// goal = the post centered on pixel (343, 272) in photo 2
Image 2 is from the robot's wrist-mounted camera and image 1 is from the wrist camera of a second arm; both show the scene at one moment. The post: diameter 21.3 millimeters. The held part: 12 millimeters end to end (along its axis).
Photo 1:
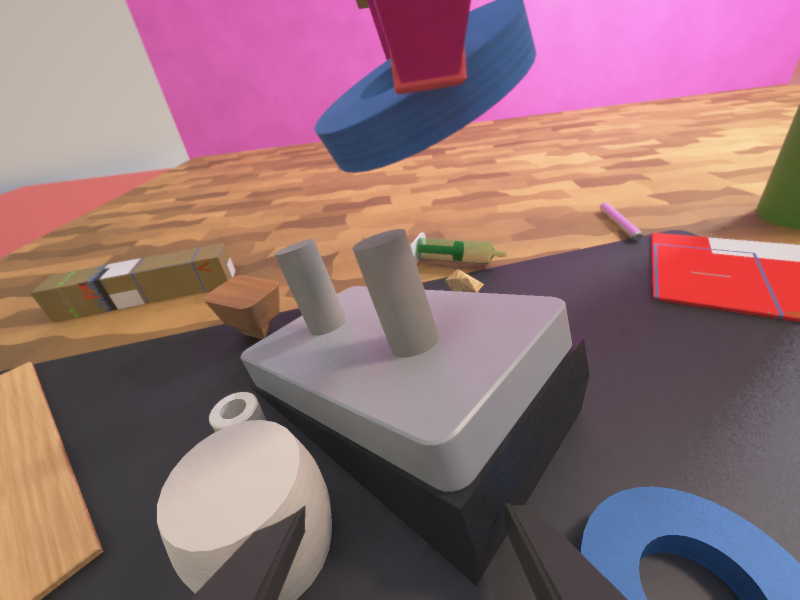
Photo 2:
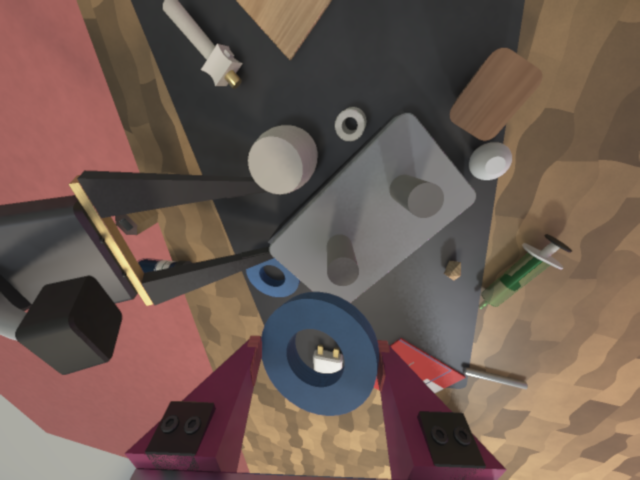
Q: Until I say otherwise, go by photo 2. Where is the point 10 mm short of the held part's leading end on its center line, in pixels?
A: (315, 356)
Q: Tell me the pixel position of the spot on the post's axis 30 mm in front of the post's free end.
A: (346, 297)
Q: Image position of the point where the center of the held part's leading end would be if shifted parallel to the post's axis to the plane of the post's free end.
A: (322, 308)
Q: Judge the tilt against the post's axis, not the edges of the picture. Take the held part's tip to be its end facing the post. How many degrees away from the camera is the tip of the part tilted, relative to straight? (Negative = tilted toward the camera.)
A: 13°
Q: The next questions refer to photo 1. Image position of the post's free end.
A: (378, 239)
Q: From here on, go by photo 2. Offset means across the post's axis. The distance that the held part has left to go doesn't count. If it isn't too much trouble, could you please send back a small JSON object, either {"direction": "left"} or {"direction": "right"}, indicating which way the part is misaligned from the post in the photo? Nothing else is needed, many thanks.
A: {"direction": "left"}
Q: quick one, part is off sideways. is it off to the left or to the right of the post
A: to the left
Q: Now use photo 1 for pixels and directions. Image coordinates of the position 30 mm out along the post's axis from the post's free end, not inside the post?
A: (350, 158)
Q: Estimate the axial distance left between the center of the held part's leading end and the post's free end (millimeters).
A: 36.2
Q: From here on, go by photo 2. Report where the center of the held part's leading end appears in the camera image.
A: (321, 346)
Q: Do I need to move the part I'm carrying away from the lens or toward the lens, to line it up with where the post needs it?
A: I need to move it toward the lens.
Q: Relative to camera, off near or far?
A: Far
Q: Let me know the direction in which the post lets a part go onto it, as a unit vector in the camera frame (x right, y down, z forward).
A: [0.02, -0.34, 0.94]
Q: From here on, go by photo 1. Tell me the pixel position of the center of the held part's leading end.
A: (426, 107)
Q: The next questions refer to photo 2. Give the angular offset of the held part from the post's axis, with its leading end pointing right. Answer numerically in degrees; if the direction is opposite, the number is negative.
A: +16
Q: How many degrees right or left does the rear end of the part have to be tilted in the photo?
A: 16° right.
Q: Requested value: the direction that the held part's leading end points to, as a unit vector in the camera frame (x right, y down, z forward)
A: [0.31, -0.13, 0.94]
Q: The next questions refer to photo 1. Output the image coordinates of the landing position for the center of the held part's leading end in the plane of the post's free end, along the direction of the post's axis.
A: (457, 222)
